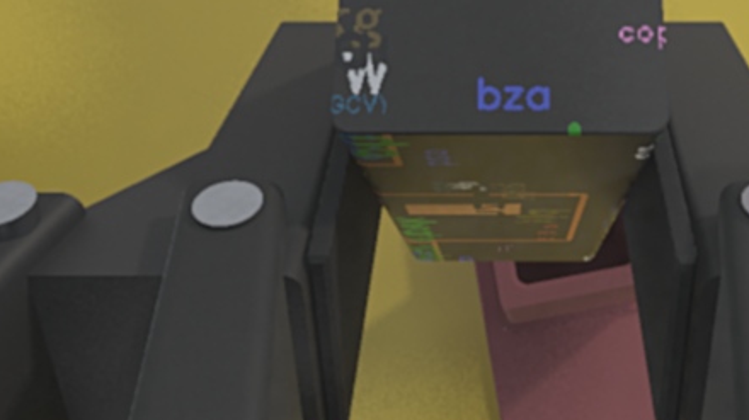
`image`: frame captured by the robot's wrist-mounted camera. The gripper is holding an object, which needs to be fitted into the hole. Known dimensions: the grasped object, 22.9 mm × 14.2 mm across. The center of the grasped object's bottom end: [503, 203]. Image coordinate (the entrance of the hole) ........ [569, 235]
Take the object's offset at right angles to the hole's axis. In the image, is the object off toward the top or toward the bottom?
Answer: Bottom
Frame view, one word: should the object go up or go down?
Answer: up
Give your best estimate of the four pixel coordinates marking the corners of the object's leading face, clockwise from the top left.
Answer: [415, 148], [592, 148], [596, 261], [411, 261]
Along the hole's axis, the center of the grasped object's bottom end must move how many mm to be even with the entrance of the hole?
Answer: Hard to tell from nearly end-on: roughly 80 to 104 mm. A look from the side would help.
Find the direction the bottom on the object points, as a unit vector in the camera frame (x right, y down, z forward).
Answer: [0.01, 0.36, 0.93]
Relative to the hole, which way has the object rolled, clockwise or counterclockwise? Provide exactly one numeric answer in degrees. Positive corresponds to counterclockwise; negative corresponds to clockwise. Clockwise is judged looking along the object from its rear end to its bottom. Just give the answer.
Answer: -10
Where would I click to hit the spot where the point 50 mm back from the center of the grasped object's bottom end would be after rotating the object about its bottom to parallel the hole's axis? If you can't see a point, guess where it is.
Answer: [477, 85]
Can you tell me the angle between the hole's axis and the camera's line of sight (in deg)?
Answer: 9 degrees
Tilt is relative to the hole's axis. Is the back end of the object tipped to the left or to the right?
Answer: right
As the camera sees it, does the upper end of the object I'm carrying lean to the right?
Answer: Yes
